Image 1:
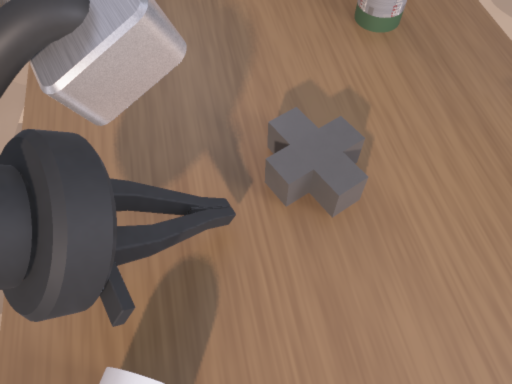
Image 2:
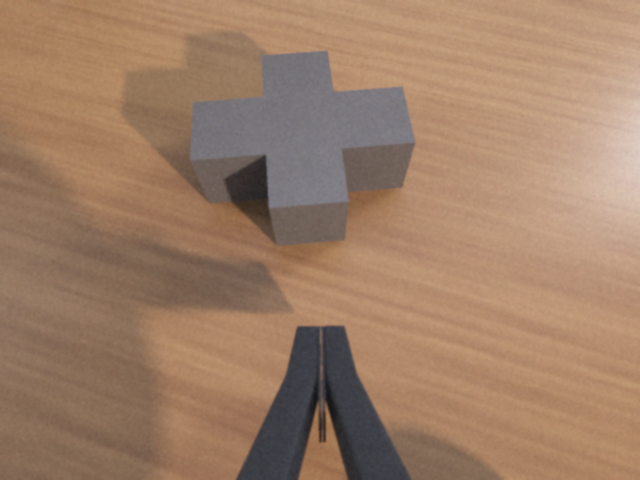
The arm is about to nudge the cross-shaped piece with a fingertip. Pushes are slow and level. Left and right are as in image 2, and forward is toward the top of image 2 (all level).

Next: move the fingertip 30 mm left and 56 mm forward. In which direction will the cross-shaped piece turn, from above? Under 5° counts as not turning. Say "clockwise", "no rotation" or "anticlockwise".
clockwise

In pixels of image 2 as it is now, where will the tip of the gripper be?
(233, 175)
